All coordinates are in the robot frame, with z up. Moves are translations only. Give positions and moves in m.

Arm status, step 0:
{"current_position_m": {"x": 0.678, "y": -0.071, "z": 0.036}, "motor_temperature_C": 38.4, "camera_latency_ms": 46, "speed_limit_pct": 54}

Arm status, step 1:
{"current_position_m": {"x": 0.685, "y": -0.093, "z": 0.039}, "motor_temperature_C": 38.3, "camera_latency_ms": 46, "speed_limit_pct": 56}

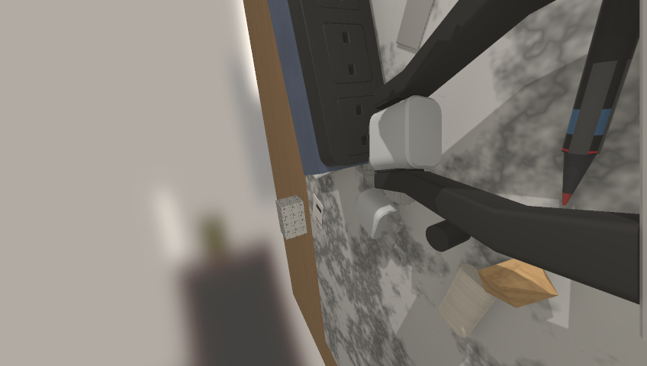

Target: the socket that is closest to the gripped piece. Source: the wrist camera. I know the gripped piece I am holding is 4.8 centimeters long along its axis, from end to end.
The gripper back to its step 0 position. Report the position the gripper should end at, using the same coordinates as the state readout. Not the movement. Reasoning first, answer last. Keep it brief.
Now at {"x": 0.685, "y": -0.093, "z": 0.039}
Move by {"x": -0.007, "y": 0.022, "z": -0.003}
x: 0.685 - 0.007 = 0.678
y: -0.093 + 0.022 = -0.071
z: 0.039 - 0.003 = 0.036
Final answer: {"x": 0.678, "y": -0.071, "z": 0.036}
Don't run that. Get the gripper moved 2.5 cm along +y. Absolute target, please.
{"x": 0.685, "y": -0.068, "z": 0.039}
